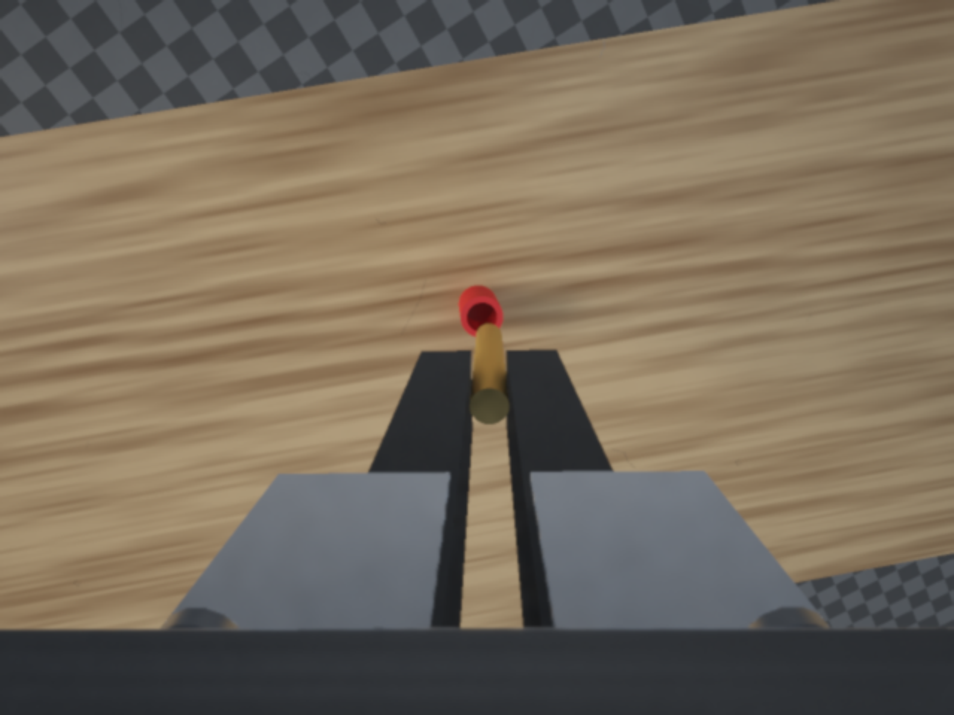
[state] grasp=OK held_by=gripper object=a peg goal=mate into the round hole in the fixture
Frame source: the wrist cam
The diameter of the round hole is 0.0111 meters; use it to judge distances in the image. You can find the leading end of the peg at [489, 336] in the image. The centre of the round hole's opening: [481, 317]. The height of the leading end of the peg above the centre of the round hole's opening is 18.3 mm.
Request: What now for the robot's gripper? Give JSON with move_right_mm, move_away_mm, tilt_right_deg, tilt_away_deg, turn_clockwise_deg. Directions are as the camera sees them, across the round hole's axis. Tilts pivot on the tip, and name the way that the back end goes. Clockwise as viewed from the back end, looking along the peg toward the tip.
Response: {"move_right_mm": -0.4, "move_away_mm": -1.9, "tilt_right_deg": 4, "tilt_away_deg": 3, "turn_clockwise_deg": 0}
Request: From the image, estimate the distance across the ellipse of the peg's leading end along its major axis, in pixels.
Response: 26 px
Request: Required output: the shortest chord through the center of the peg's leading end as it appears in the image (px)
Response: 25 px
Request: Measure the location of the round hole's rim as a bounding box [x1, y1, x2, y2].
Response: [466, 302, 497, 332]
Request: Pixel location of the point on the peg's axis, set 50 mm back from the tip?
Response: [489, 393]
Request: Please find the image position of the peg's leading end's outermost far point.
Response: [492, 348]
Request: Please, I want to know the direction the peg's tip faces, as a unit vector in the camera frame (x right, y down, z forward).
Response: [0.02, -0.28, 0.96]
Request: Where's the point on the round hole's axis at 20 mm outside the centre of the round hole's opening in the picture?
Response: [486, 332]
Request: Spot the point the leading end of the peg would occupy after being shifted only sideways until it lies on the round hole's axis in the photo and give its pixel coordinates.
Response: [486, 331]
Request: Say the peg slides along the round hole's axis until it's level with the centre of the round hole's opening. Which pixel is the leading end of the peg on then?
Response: [484, 322]
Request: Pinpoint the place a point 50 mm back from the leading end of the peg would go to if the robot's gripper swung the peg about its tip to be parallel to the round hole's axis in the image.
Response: [508, 397]
